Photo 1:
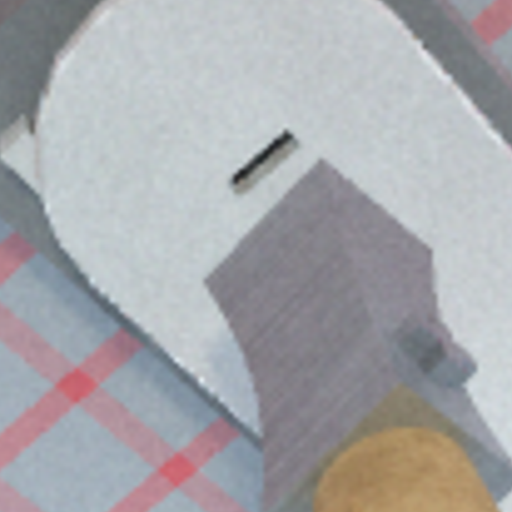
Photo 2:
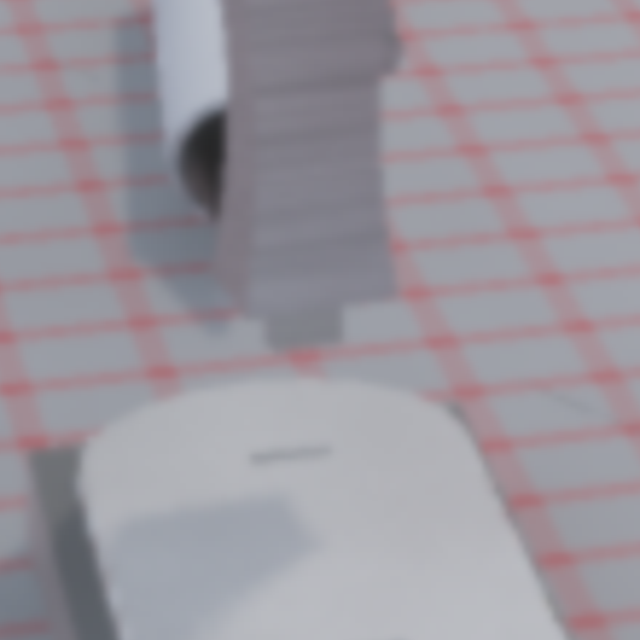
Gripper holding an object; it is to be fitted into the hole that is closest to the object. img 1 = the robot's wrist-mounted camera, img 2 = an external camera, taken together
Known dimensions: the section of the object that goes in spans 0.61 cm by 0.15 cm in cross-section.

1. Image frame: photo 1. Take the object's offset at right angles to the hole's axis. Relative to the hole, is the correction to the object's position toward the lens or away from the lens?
Toward the lens

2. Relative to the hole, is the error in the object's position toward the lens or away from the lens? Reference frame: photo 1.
Away from the lens

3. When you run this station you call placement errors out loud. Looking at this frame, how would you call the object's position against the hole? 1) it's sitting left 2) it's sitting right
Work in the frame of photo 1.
2

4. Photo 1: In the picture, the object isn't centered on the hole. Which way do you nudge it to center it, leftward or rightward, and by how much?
Leftward, 2 mm

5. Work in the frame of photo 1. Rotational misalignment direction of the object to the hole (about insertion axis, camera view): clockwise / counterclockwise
counterclockwise
